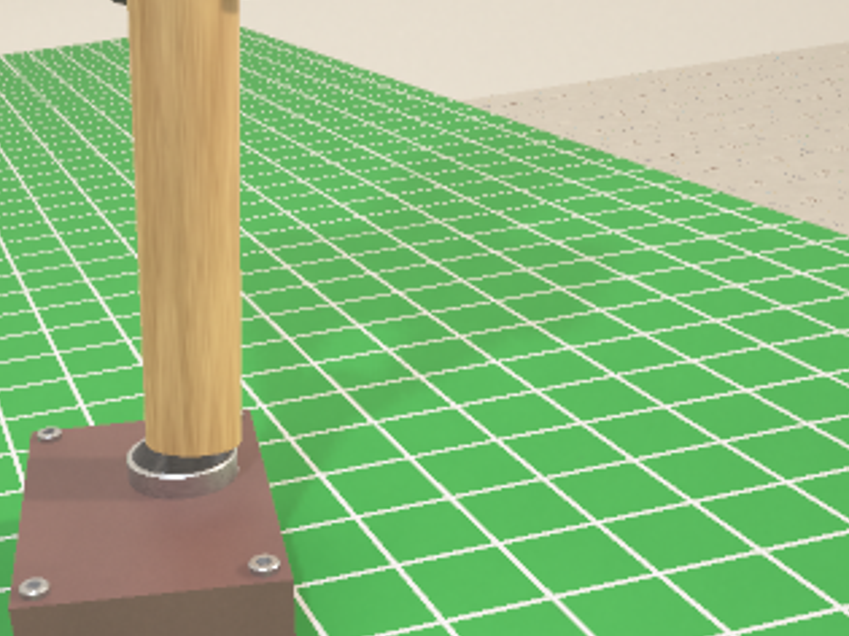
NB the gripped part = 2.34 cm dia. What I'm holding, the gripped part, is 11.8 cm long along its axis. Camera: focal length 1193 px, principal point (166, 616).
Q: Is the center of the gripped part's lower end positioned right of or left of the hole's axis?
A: right

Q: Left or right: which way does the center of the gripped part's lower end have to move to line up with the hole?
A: left

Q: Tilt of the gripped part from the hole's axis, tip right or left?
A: left

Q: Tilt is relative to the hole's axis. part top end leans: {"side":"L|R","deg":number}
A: {"side":"R","deg":3.6}

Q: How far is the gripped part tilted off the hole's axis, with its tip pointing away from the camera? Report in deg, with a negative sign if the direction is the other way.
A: -6.0

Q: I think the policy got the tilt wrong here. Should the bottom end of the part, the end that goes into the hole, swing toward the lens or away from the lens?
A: away
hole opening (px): (181, 451)
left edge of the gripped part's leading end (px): (145, 442)
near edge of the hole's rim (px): (182, 473)
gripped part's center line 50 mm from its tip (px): (188, 228)
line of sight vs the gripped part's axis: 71.5 deg
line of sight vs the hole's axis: 65.0 deg
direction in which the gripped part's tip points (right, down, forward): [0.03, 0.89, 0.45]
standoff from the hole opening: 4 mm
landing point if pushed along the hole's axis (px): (194, 454)
